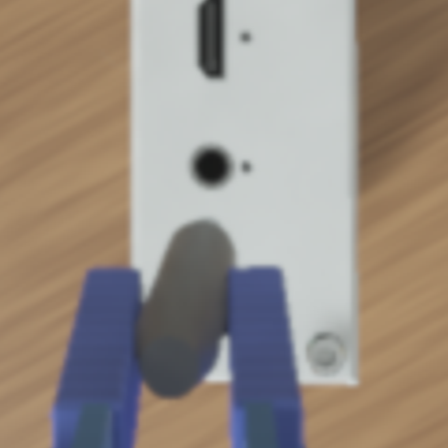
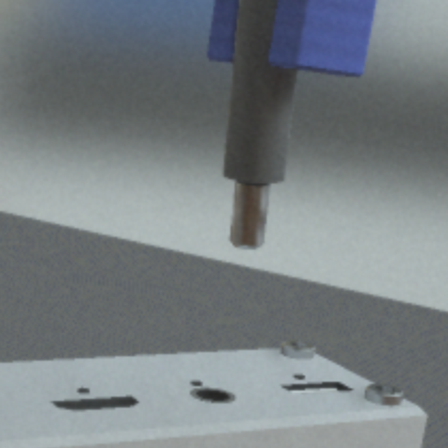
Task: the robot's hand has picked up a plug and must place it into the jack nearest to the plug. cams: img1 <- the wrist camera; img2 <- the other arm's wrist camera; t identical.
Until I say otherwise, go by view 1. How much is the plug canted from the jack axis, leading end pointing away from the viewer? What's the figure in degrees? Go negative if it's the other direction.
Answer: 3
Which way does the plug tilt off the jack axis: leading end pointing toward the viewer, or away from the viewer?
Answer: Away
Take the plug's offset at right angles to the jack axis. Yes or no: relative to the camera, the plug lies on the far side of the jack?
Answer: Yes
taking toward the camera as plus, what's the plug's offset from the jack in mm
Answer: -2.7 mm
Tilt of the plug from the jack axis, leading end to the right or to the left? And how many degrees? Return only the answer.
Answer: Right, 3 degrees
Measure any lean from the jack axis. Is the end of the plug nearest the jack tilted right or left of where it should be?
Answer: right
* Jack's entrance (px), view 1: (211,166)
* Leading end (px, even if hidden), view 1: (207,234)
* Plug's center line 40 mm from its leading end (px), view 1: (179,334)
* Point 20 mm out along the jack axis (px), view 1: (206,204)
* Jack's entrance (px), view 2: (212,395)
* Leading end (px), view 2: (246,246)
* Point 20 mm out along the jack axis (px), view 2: (228,277)
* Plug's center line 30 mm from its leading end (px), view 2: (267,48)
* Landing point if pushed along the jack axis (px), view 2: (226,393)
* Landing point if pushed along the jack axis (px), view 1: (213,183)
